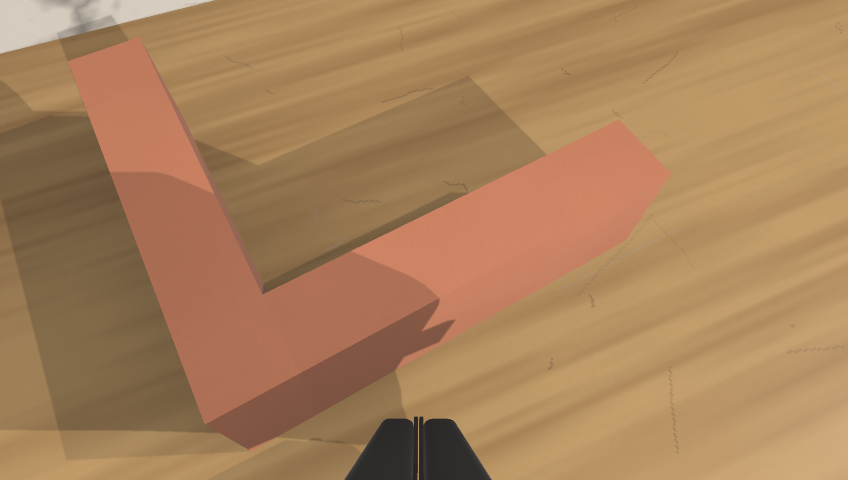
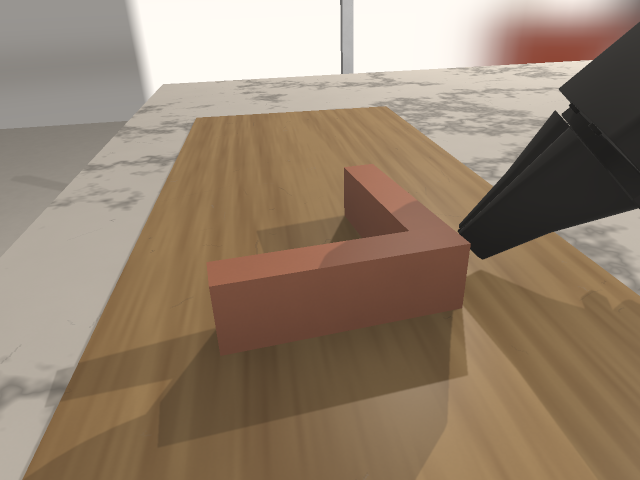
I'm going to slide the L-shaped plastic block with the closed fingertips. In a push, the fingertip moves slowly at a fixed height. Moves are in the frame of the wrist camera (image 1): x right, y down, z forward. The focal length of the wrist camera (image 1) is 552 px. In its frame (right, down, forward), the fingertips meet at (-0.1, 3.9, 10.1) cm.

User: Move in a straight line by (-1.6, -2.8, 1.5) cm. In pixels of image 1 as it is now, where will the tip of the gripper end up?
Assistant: (345, 293)

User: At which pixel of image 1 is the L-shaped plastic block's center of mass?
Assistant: (322, 244)

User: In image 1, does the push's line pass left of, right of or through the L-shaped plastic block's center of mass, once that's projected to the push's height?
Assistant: Through it

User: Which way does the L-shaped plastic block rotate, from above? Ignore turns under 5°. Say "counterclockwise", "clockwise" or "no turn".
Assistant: no turn
